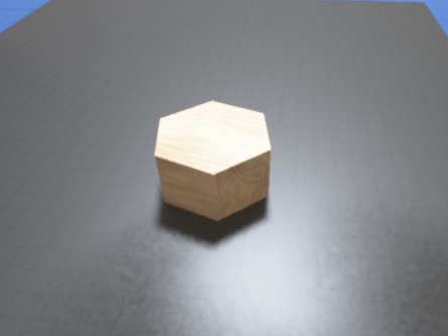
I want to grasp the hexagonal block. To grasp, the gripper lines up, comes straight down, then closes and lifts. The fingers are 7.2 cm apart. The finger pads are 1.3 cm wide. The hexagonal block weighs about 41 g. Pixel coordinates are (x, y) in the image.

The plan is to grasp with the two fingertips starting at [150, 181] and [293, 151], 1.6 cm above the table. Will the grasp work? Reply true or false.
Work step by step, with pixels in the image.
Way in: clear.
The fingers overlap it by 1.3 cm from their tips.
Width at the pads: 5.4 cm
Once gripped, the pads press on it about 5° from head-on.
Weight: about 41 g
Center of mass: [214, 157], 1.0 cm horizontally from the middle of where it's gripped
The pads can hold that.
Answer: true
